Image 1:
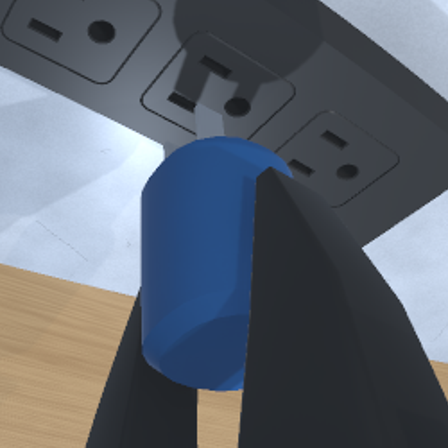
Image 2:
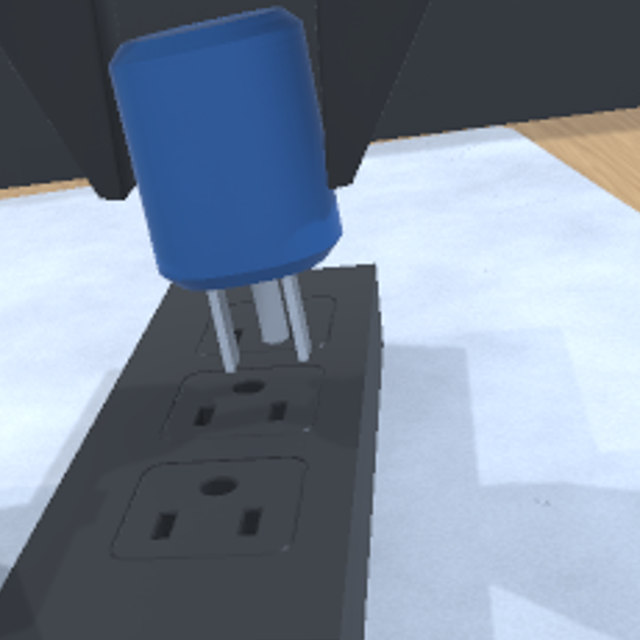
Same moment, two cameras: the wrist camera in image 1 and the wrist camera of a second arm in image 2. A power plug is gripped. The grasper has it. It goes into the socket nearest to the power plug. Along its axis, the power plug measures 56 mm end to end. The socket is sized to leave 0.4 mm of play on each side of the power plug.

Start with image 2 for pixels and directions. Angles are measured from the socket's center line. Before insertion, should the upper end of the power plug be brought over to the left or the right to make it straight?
right
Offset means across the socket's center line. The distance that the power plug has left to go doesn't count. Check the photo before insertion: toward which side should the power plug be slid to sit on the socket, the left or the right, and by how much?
The left, 6.1 mm
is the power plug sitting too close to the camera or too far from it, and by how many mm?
too far from the camera, 1.4 mm
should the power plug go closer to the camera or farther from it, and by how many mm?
closer to the camera, 1.4 mm
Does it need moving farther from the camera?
No.
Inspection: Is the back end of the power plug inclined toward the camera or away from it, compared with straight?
The back end is inclined 4° away from the camera.
